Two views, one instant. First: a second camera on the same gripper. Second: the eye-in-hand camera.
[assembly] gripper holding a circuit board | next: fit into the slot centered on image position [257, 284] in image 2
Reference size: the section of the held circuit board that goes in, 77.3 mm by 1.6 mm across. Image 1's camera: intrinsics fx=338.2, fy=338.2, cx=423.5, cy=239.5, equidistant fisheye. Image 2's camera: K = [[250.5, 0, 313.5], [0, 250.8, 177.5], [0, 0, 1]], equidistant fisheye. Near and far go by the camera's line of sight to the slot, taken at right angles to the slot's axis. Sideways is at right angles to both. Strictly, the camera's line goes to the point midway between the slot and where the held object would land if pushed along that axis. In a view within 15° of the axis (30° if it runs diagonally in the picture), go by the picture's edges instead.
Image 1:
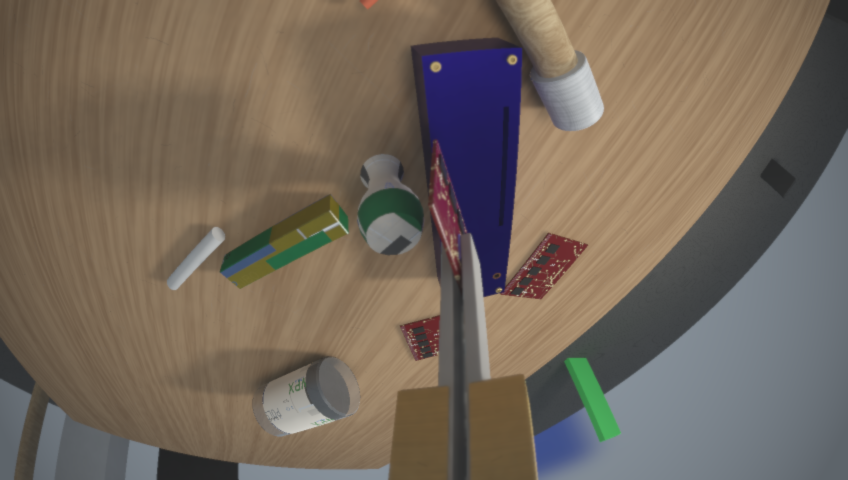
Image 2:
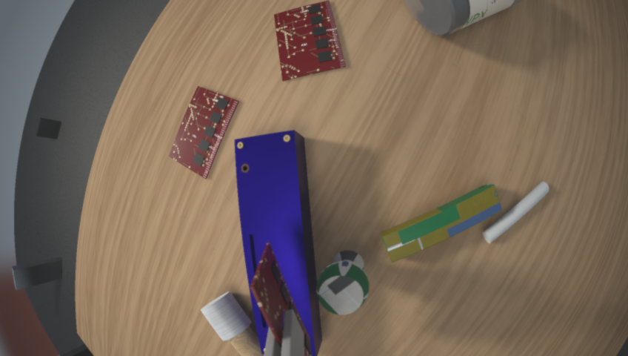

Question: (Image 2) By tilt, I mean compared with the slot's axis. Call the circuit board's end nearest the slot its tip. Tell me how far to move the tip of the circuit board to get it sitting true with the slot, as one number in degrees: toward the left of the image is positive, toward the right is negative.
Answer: -14°

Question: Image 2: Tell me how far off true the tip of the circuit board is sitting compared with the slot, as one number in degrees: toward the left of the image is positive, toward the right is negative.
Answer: 14°

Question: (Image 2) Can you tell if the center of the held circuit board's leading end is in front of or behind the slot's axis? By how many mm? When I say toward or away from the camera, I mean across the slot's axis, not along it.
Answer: 24.5 mm in front

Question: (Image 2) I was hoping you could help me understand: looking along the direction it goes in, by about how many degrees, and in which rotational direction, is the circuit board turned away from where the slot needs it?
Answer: 12° counterclockwise

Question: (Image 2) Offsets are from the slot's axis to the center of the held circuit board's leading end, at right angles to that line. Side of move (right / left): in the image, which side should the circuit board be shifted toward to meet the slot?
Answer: Left
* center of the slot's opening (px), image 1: (504, 172)
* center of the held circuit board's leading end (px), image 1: (458, 210)
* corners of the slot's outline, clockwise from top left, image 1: (503, 107), (509, 106), (503, 224), (498, 225)
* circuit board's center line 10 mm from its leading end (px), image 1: (459, 222)
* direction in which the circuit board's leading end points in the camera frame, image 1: [0.05, -0.61, 0.79]
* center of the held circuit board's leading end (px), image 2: (289, 295)
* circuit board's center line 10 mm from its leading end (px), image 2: (289, 303)
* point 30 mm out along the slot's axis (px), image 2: (239, 300)
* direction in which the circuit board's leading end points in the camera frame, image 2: [-0.05, -0.07, 1.00]
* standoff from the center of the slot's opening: 22.1 mm
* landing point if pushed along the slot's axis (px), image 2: (298, 282)
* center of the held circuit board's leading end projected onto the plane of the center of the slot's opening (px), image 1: (447, 186)
